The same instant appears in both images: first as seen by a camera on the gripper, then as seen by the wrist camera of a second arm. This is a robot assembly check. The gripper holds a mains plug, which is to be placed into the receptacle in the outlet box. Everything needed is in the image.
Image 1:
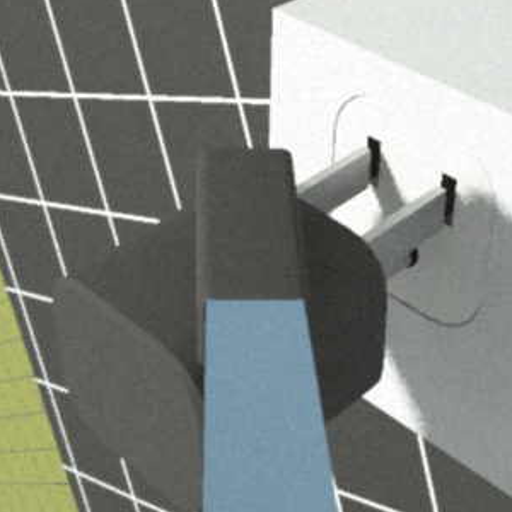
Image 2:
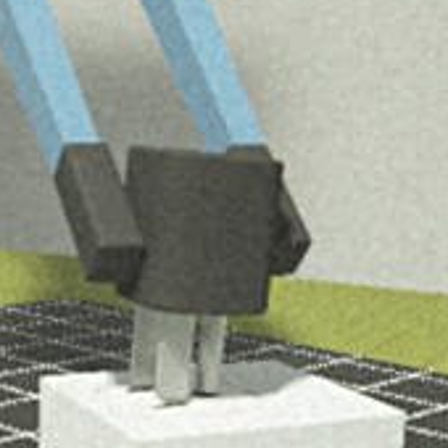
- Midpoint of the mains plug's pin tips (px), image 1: [401, 216]
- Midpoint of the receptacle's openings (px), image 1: [405, 212]
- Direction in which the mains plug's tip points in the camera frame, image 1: [0.75, -0.45, 0.49]
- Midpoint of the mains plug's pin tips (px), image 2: [180, 392]
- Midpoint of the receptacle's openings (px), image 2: [178, 396]
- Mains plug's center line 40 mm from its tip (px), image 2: [201, 192]
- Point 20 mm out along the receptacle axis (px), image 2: [182, 297]
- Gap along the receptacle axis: 0.7 mm
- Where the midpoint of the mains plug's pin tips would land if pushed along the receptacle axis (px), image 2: [180, 396]
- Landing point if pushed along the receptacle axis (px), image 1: [405, 214]

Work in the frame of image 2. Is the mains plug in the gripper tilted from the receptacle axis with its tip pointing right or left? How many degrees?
Left, 4°

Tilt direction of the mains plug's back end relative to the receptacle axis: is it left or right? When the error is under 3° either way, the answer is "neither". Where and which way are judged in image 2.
Right

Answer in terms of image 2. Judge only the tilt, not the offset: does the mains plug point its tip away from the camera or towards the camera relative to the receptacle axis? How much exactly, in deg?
Towards, 2°

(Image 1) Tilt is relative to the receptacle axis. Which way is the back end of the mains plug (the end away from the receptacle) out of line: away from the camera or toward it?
Away from the camera

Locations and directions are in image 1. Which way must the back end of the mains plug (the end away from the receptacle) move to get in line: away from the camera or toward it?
Toward it

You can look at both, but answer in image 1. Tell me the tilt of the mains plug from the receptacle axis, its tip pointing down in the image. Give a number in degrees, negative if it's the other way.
-3

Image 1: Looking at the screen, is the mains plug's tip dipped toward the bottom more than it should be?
No
